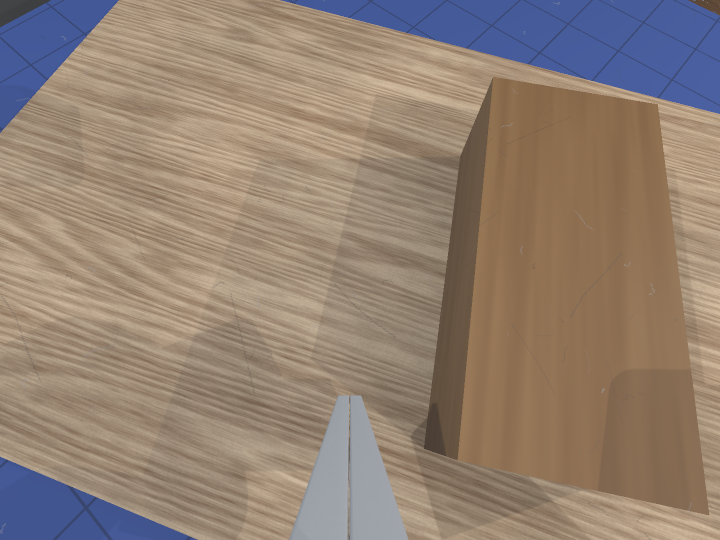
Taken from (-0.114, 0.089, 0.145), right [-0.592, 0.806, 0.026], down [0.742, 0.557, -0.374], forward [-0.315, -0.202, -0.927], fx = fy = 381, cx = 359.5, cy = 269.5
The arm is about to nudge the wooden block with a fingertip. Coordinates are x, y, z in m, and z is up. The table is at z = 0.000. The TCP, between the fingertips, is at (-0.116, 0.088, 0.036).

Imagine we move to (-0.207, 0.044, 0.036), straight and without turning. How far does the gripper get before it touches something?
All the way
